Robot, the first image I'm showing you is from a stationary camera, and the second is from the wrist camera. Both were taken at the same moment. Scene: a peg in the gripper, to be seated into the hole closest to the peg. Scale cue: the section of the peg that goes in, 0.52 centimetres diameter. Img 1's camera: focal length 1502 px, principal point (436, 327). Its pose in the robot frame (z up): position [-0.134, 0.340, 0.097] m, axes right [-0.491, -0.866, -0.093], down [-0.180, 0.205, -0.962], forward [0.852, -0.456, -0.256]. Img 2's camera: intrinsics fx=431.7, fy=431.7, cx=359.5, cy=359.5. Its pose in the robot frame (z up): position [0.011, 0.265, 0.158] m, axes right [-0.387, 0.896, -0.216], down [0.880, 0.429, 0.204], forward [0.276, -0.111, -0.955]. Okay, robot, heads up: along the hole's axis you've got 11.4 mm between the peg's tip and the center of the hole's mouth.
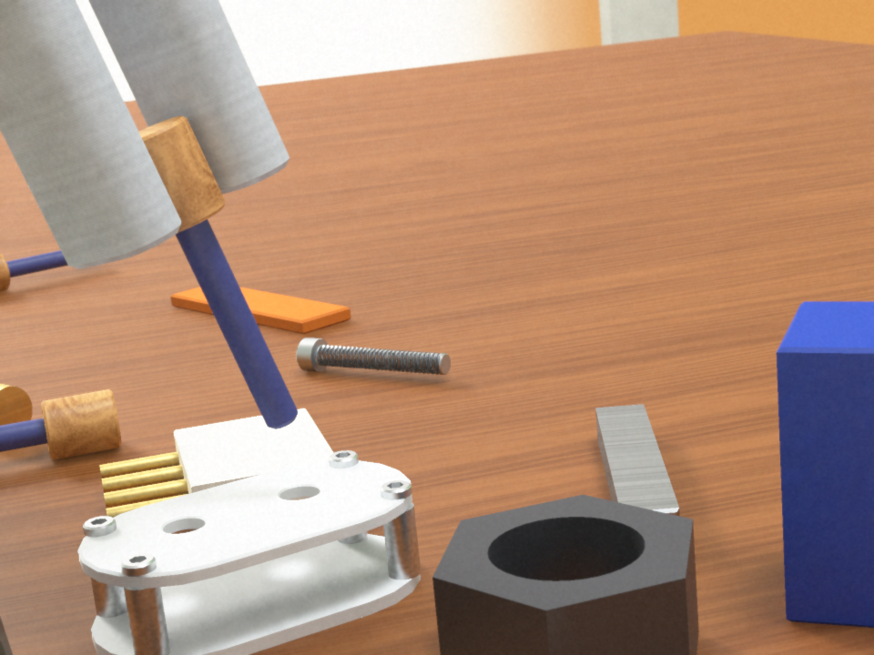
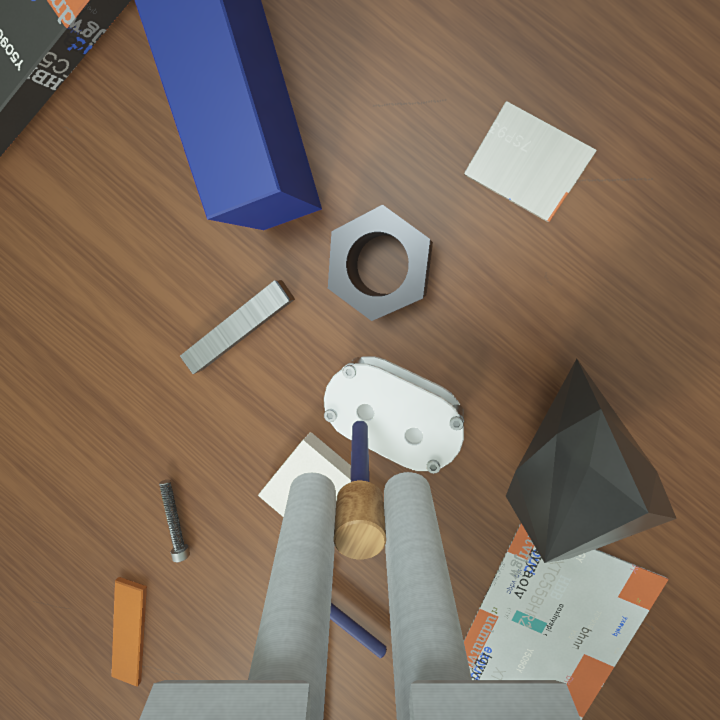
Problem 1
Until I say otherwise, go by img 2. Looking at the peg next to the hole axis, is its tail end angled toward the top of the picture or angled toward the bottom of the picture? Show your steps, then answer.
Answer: Tip at (359, 425)
30 mm back along its center line: (359, 487)
If it were straight, that would be at (335, 465)
The difference has a component of 21.7 px toward the bottom of the picture
At about 3.46 px/mm, that's 21.7 / 3.46 = 6.3 mm
Its tail end leans asin(6.3 / 30) = 12° that way, so its tip points toward the top of the picture
=> Down

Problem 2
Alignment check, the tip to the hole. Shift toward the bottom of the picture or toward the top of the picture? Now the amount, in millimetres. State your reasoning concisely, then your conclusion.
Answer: Tip at (359, 425), hole at (365, 412)
Gap along the axis ≈ 11.4 mm
Pushed straight in, it lands at (366, 414)
Its miss has a component of 2.1 px toward the bottom of the picture
Scale that way ≈ 2.67 px/mm
Offset = 2.1 / 2.67 = 0.8 mm
=> Up, 0.8 mm

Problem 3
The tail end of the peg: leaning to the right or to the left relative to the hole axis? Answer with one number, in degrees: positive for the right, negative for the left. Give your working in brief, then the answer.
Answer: Tip at (359, 425)
30 mm back along its center line: (359, 487)
If it were straight, that would be at (335, 465)
The difference has a component of 23.3 px to the right
At about 3.67 px/mm, that's 23.3 / 3.67 = 6.3 mm
Its tail end leans asin(6.3 / 30) = 12° that way, so its tip points to the left
=> 12
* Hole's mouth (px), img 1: (299, 492)
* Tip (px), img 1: (284, 422)
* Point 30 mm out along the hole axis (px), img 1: (276, 304)
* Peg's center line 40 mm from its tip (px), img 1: (171, 184)
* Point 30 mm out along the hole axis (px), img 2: (344, 445)
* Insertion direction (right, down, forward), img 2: [0.22, -0.20, 0.95]
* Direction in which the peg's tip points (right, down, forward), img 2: [0.00, -0.41, 0.91]
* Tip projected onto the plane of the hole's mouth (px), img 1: (293, 492)
